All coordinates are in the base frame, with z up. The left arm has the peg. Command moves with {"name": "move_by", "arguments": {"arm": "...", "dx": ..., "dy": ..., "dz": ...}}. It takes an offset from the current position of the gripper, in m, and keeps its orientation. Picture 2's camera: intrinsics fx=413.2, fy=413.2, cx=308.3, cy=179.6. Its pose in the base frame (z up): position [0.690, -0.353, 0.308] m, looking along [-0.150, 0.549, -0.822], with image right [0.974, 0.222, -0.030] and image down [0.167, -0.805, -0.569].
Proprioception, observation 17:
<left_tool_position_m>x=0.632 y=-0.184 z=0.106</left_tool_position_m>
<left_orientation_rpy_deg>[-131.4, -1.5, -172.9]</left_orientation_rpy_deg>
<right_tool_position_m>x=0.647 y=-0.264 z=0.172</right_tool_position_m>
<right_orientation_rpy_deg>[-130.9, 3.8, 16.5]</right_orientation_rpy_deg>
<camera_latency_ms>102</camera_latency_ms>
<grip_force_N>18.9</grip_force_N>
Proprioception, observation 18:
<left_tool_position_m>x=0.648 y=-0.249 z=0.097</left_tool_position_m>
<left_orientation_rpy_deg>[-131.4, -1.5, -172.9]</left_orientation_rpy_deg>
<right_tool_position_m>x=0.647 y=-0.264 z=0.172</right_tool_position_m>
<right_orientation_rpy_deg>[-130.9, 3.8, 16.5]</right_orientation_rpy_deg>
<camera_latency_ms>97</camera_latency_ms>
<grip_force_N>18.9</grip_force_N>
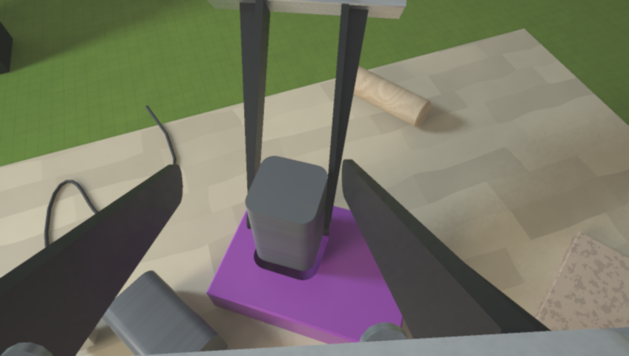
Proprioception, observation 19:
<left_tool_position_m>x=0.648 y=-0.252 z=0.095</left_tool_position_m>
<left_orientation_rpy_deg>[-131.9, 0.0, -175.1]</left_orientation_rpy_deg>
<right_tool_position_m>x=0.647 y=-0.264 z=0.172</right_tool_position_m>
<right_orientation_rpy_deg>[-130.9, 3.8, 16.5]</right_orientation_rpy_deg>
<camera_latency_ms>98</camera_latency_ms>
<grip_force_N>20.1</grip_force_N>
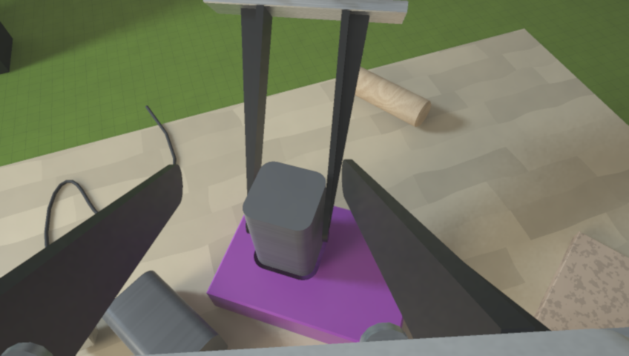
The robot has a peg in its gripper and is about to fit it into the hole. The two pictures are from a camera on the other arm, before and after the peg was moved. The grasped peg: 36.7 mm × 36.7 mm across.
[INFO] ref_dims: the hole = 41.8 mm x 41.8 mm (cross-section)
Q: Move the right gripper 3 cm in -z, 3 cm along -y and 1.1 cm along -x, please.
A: {"name": "move_by", "arguments": {"arm": "right", "dx": -0.011, "dy": -0.030, "dz": -0.030}}
